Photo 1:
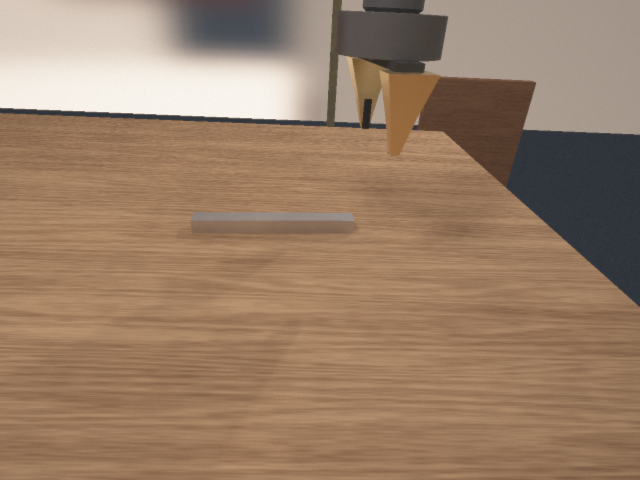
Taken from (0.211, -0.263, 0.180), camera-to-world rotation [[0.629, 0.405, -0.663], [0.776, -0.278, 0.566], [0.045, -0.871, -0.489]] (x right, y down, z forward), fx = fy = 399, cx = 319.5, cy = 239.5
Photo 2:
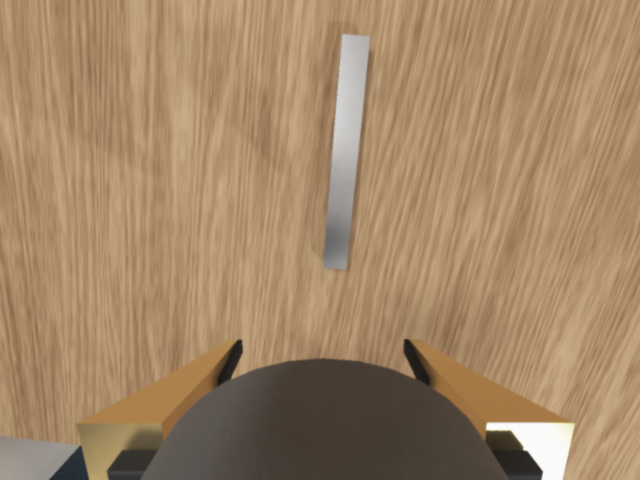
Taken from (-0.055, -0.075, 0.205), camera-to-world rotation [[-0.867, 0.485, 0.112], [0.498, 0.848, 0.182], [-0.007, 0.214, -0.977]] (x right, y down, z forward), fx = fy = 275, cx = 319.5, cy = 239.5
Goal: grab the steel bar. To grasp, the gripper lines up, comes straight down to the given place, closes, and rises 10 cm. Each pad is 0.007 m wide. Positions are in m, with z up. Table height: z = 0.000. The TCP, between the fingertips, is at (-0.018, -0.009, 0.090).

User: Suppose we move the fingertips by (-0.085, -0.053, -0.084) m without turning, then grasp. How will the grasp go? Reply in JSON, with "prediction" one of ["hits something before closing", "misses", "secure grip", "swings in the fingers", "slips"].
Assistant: {"prediction": "hits something before closing"}
